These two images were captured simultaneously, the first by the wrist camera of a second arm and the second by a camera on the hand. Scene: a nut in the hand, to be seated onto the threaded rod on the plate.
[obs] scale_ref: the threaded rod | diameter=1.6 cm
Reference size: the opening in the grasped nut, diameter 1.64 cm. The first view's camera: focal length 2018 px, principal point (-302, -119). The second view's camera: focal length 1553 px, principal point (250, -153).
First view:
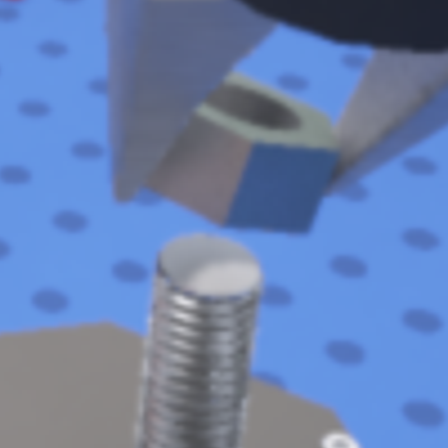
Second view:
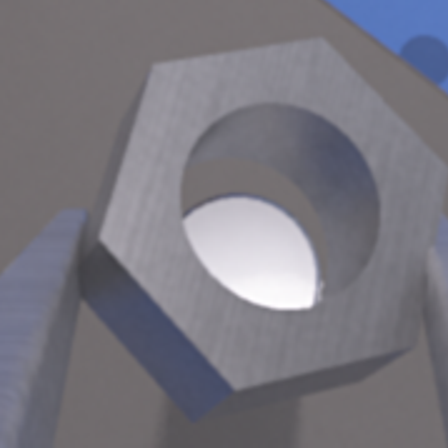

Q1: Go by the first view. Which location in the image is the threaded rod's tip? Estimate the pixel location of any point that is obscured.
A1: (209, 262)
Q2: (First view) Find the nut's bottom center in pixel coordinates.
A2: (216, 189)
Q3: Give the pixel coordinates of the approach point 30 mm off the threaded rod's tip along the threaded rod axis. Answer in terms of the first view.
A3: (230, 88)
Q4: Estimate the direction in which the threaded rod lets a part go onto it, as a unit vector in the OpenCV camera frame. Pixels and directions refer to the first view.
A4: [0.01, 0.90, 0.43]
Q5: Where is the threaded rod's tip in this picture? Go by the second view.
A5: (237, 276)
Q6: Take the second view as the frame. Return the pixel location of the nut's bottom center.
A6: (236, 250)
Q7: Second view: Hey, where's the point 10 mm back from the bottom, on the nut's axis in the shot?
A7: (269, 215)
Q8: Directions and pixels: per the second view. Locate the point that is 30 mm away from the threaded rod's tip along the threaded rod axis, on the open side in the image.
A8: (234, 228)
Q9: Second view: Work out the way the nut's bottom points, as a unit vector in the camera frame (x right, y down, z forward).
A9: [-0.27, 0.49, 0.83]
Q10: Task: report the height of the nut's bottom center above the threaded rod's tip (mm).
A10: 12.4 mm
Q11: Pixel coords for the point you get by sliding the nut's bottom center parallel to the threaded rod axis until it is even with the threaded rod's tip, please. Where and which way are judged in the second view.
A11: (237, 268)
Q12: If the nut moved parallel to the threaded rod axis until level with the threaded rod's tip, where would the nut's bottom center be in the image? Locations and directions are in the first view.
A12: (208, 259)
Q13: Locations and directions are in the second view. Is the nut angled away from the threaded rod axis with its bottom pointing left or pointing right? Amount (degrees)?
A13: Left, 15°
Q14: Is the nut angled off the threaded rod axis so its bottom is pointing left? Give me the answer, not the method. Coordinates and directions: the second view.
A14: Yes
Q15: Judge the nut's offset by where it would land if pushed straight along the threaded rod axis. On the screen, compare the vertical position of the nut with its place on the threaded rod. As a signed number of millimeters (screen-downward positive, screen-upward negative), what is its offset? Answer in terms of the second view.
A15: -0.8 mm
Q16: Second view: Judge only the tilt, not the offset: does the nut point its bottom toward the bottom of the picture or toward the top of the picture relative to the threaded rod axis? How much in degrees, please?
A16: Down, 8°
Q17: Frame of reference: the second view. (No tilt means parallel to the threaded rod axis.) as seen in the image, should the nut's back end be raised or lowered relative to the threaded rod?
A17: it should be lowered.
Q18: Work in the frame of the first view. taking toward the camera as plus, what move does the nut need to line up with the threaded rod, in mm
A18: +0.7 mm
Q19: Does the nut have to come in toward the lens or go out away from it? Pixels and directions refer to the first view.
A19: in
